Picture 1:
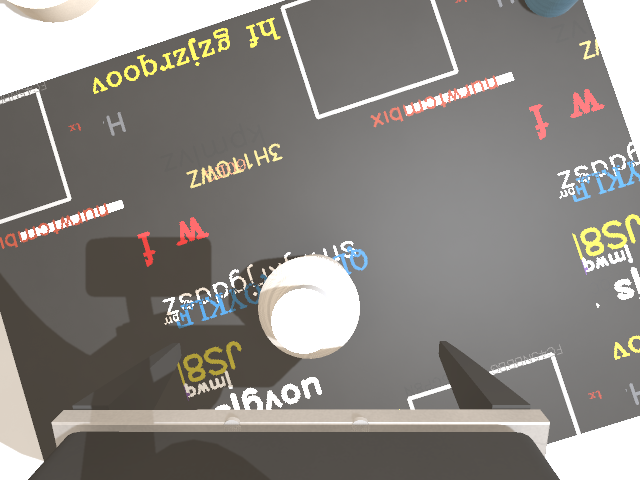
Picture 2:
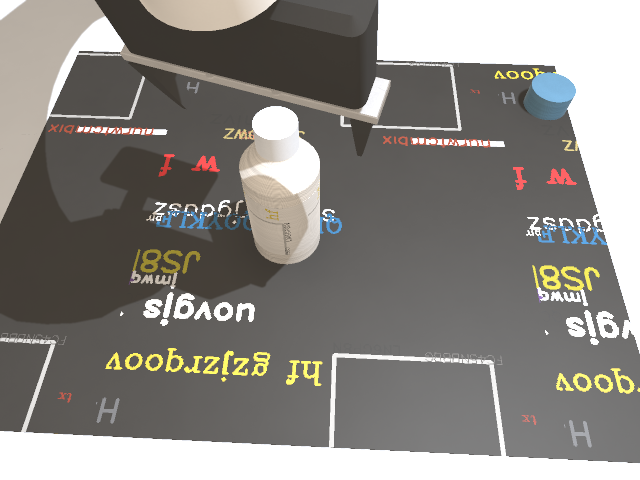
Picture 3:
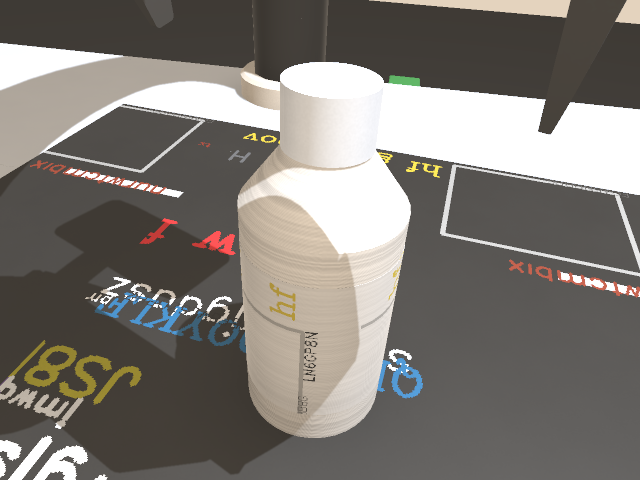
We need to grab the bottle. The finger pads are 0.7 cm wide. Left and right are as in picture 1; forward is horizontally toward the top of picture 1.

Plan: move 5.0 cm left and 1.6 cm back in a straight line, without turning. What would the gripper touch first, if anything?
Nothing
